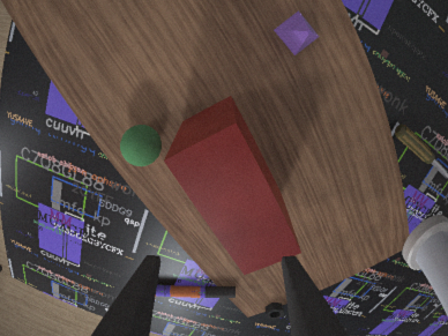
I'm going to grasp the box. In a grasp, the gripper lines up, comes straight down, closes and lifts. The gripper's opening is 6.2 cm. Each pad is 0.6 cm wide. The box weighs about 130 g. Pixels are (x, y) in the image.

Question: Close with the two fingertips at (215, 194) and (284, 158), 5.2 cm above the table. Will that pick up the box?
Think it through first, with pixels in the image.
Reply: Way in: a finger hits the box at (211, 219).
Answer: No.
